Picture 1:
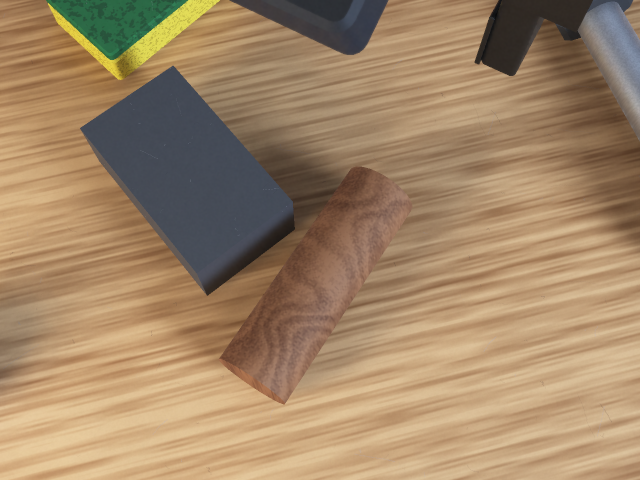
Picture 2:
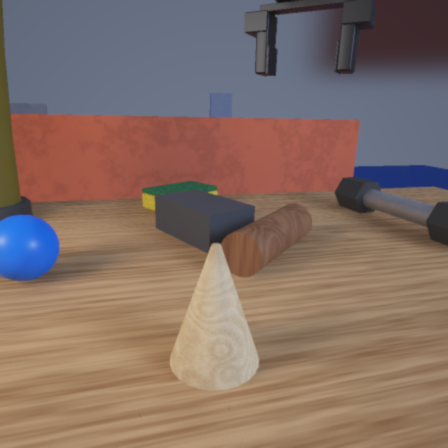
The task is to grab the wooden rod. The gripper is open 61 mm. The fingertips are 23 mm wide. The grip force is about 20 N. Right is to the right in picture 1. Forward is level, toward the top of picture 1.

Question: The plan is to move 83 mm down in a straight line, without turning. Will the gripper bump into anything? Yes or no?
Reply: No
